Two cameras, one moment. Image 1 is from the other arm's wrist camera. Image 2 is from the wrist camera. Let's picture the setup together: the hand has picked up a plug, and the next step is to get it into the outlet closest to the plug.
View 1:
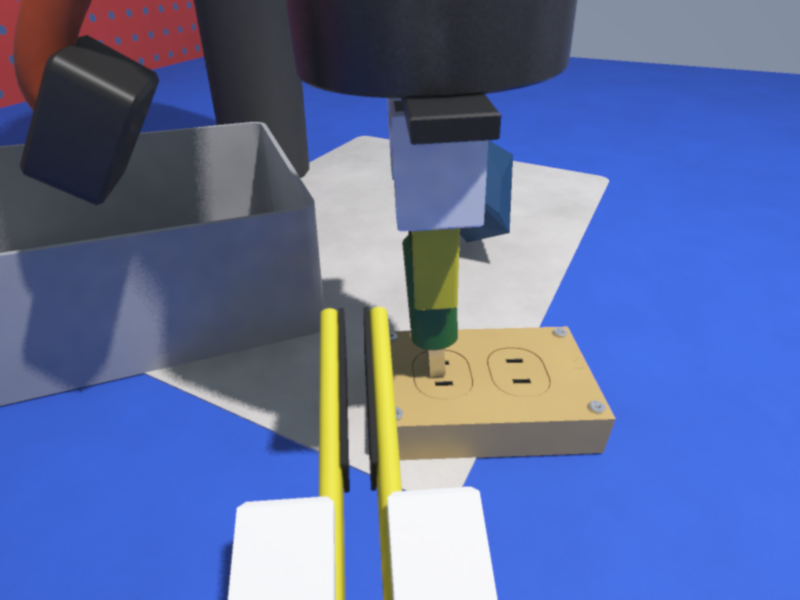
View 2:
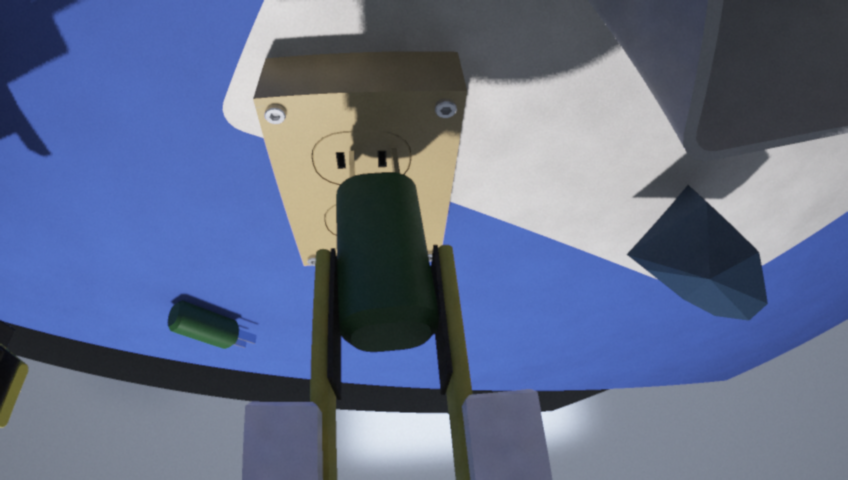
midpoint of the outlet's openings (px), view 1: [442, 372]
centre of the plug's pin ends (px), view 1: [436, 366]
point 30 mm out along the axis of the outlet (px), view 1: [446, 315]
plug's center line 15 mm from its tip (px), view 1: [434, 337]
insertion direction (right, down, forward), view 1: [-0.01, 0.82, 0.57]
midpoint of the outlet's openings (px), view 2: [361, 159]
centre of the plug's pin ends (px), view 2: [373, 156]
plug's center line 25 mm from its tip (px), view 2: [378, 218]
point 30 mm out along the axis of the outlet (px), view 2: [361, 242]
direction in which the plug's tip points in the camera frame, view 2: [-0.14, -0.78, 0.61]
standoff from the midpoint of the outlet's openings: 0.8 mm
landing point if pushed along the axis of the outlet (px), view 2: [373, 154]
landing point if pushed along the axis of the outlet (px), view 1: [436, 367]

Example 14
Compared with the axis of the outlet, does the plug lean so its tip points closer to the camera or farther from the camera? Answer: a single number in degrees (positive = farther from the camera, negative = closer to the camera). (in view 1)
-2

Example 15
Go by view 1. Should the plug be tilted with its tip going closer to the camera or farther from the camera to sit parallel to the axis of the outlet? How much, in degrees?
2° farther

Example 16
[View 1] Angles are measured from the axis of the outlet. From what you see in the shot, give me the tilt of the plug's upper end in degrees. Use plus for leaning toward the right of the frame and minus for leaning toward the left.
-6°

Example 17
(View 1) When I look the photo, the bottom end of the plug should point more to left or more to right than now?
left

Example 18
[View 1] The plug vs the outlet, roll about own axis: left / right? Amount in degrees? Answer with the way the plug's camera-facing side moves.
0°

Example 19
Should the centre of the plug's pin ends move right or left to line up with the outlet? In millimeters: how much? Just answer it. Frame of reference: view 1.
2.6 mm right

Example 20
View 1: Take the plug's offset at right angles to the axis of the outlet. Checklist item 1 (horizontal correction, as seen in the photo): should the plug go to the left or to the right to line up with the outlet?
Right

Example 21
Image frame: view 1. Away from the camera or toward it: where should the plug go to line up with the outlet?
Toward it

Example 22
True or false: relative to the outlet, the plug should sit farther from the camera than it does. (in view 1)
False

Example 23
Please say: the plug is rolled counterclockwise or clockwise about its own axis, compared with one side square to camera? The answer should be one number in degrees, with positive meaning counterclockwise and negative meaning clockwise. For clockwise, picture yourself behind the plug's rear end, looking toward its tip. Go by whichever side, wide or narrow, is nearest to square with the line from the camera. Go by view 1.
4

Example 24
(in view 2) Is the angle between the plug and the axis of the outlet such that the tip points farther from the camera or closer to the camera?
farther

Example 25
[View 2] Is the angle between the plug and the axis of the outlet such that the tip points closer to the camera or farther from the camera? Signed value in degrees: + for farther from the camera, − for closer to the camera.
6
